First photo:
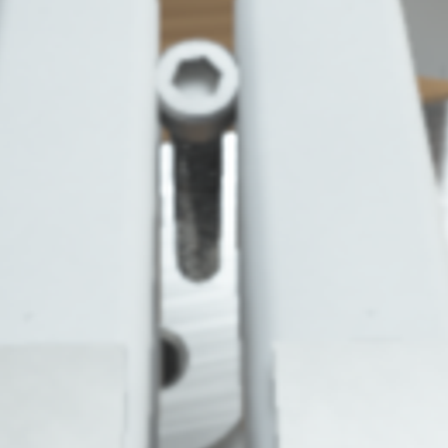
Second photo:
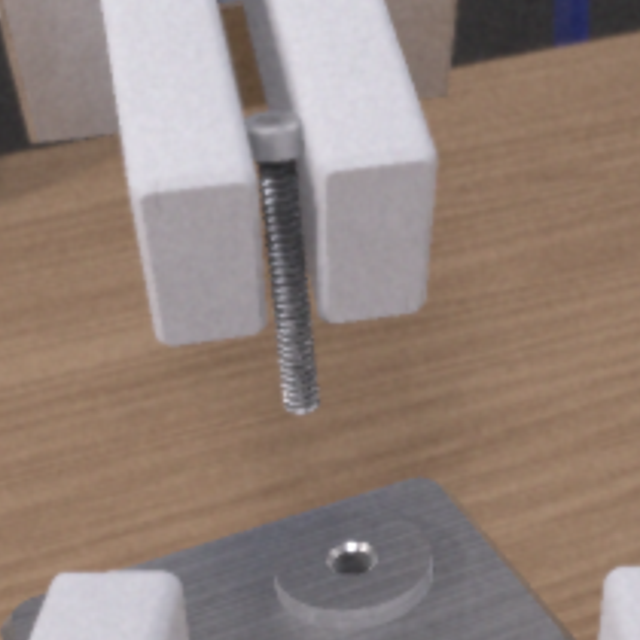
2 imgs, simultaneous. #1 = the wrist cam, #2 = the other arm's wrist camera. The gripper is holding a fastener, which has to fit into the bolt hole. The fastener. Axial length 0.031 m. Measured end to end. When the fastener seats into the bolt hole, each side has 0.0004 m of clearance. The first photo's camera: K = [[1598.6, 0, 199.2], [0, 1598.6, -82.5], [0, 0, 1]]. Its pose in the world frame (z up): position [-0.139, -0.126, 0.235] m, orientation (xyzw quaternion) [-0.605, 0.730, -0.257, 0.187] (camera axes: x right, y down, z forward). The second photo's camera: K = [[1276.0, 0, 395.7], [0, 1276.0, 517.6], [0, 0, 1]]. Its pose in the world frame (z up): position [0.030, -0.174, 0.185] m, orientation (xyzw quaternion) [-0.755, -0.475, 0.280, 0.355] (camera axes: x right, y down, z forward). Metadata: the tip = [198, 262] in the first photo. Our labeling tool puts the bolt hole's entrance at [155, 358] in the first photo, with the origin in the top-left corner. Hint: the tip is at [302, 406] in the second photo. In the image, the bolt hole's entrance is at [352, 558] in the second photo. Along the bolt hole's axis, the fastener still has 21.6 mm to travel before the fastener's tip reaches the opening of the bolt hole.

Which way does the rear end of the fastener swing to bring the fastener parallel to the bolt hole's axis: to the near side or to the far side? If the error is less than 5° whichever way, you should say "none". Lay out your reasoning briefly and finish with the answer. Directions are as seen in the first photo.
If it were straight, the fastener would be seen about 25° from end-on
It's seen about 22° from end-on
Its rear end leans 25 - 22 = 3° to the near side, so its tip points to the far side
=> none
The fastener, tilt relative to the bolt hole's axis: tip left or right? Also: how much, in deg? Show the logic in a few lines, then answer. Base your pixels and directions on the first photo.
Tip at [198, 262]
30 mm back along its center line: [197, 85]
If it were straight, that would be at [215, 68]
The difference has a component of 17.7 px left
At about 15.05 px/mm, that's 17.7 / 15.05 = 1.2 mm
Its rear end leans asin(1.2 / 30) = 2° that way, so its tip points right
=> Right, 2°
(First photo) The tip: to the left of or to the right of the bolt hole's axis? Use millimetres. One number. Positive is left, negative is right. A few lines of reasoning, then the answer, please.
Tip at [198, 262], bolt hole at [155, 358]
Gap along the axis ≈ 21.6 mm
Pushed straight in, it lands at [190, 362]
Its miss has a component of 34.5 px right
Scale that way ≈ 10.81 px/mm
Offset = 34.5 / 10.81 = 3.2 mm
=> -3.2
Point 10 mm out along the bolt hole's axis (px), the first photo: [157, 314]
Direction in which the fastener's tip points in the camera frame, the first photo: [0.00, 0.57, 0.82]
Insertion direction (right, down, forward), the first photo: [-0.04, 0.60, 0.80]
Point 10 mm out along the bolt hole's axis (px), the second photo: [343, 489]
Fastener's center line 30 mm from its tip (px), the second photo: [273, 129]
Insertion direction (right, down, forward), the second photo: [0.08, 0.80, 0.59]
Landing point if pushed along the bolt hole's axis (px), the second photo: [325, 561]
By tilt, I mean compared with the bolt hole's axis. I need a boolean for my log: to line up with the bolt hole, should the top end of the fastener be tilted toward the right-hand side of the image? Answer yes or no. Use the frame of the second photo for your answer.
no
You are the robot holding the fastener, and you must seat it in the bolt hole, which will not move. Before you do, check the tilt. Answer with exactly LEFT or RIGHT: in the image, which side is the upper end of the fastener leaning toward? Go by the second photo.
RIGHT
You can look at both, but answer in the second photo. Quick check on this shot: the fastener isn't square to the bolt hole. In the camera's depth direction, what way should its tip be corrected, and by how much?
Away from the camera, 3°
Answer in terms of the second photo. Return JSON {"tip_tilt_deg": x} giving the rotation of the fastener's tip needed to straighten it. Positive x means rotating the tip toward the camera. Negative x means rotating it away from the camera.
{"tip_tilt_deg": -3}
